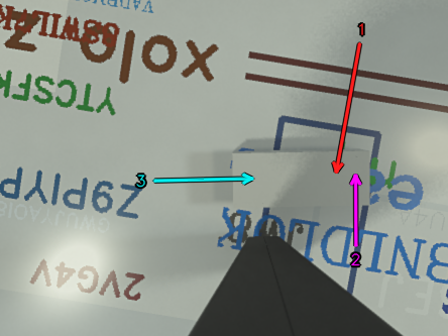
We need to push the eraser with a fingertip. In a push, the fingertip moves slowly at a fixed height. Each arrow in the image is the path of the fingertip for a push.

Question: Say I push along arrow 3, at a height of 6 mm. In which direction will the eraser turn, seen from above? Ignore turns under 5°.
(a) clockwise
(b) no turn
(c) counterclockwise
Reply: b
